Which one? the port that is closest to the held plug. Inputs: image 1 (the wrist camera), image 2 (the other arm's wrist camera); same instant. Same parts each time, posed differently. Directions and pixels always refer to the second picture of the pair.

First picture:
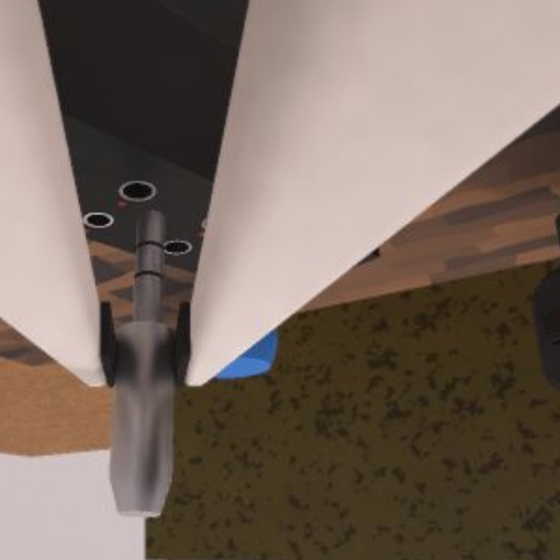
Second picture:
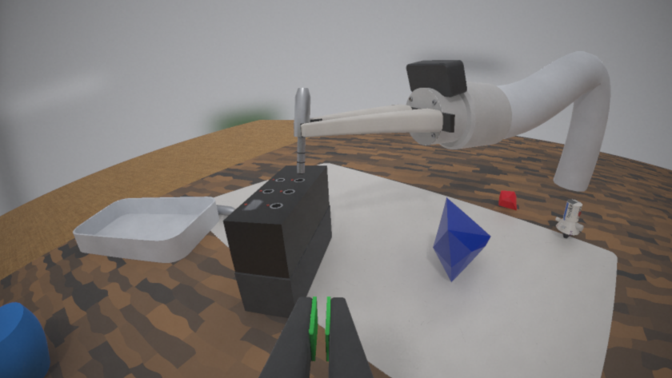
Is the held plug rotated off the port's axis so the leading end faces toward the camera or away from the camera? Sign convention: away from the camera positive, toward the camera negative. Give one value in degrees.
-4

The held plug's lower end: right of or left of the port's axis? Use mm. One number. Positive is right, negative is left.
+2

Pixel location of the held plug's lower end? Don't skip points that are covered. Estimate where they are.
(300, 173)

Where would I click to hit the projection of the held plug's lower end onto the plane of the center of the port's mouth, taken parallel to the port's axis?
(301, 181)

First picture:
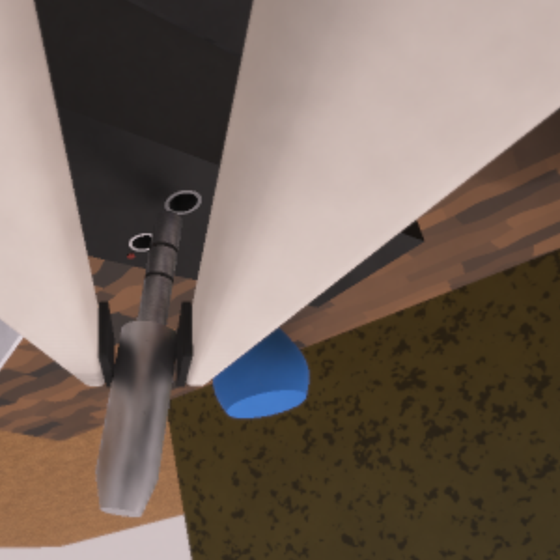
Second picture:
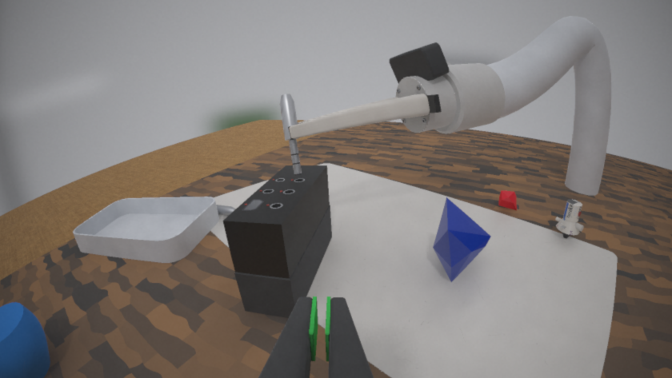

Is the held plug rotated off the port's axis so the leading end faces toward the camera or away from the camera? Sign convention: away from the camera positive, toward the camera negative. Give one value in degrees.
-16

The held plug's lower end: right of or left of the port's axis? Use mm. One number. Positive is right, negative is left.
-1

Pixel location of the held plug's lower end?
(298, 174)

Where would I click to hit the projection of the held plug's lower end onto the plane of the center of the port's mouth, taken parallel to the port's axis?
(298, 178)
